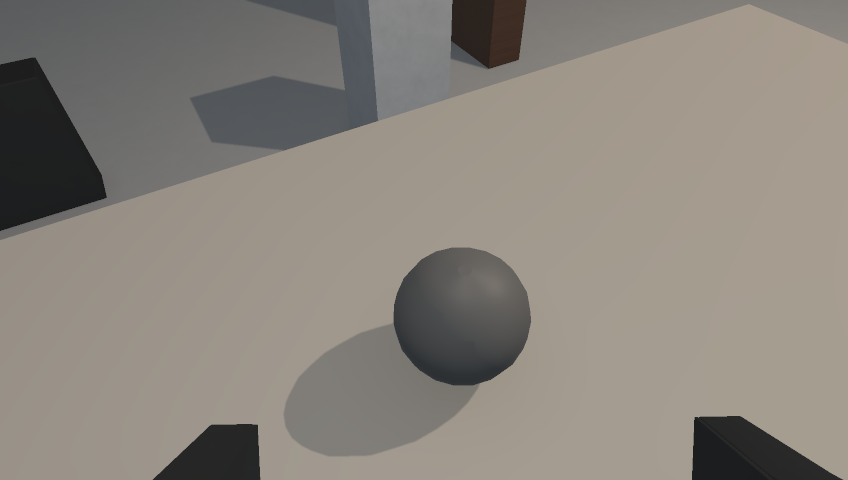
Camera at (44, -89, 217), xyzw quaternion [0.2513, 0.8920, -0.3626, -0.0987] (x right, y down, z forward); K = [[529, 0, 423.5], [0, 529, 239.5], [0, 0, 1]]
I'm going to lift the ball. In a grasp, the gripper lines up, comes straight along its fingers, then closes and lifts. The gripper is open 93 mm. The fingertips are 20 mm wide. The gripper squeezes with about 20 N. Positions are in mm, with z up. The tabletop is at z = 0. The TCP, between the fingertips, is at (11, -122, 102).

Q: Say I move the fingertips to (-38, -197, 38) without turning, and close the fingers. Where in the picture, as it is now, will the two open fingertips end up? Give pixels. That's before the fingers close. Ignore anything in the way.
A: (348, 309) and (570, 305)

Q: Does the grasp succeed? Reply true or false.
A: true

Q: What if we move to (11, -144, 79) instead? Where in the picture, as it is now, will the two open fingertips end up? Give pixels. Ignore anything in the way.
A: (251, 429) and (595, 424)

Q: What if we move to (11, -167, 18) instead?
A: (270, 449) and (515, 445)
